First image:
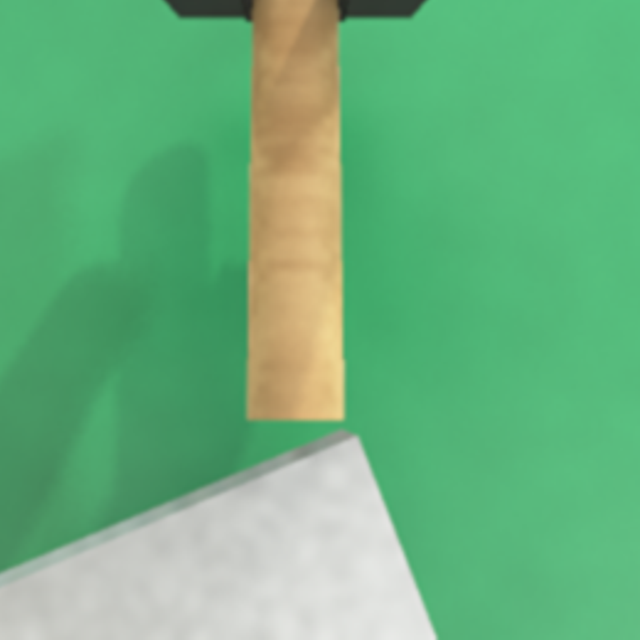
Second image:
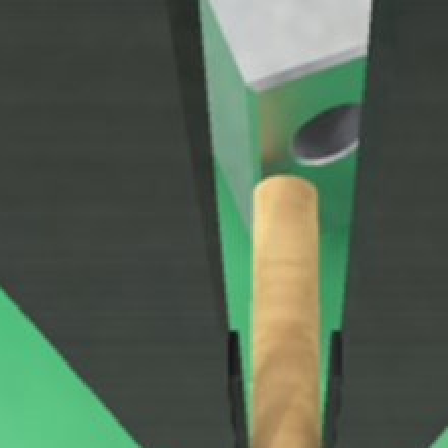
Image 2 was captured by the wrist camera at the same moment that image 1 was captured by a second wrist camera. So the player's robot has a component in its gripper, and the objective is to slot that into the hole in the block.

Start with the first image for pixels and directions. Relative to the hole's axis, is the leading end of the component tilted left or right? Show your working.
Leading end at [295, 420]
30 mm back along its center line: [295, 121]
If it were straight, that would be at [193, 144]
The difference has a component of 102.3 px right
At about 9.33 px/mm, that's 102.3 / 9.33 = 11.0 mm
Its tail end leans asin(11.0 / 30) = 22° that way, so its leading end points left
Answer: left

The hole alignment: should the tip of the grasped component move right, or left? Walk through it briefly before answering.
Leading end at [295, 420], hole at [220, 487]
Gap along the axis ≈ 3.2 mm
Pushed straight in, it lands at [307, 452]
Its miss has a component of 93.8 px right
Scale that way ≈ 10.7 px/mm
Offset = 93.8 / 10.7 = 8.8 mm
Answer: left

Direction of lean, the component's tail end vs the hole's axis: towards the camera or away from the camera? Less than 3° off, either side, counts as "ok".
towards

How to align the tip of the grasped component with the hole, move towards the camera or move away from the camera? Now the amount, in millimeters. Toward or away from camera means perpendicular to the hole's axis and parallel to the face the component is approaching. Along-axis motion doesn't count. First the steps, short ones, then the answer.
The first image: leading end at [295, 420], hole at [220, 487]
The second image: leading end at [285, 195], hole at [332, 135]
Let g be the gap along the axis, d the offset away from the first image's camera, and s the offset to the right in the first image
s ≈ 8.8 mm
In the first image it looks 3.0 mm out along the axis: 1.0 g - 0.03 d = 3.0
In the second image it looks 4.4 mm out along the axis: 0.86 g + 0.49 d - 0.14 s = 4.4
Solving: g = 3.2 mm, d = 5.9 mm
Answer: towards, 5.9 mm

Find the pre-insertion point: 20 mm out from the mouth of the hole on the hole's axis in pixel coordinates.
[150, 281]

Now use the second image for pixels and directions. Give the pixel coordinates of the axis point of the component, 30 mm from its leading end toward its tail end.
[285, 377]

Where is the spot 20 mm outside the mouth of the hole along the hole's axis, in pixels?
[386, 249]

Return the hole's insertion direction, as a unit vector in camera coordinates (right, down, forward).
[-0.37, -0.89, 0.27]

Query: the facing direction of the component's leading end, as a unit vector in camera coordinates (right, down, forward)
[0.00, -0.94, 0.34]

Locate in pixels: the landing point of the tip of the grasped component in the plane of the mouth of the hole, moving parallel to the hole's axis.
[277, 177]

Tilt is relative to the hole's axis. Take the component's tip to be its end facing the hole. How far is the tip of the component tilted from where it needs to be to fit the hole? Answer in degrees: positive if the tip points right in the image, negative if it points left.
+20°

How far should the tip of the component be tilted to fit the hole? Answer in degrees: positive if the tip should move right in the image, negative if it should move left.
-20°

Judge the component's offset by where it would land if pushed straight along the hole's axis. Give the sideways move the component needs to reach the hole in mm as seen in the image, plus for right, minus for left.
+10.0 mm

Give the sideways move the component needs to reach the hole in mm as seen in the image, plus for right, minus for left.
+10.0 mm
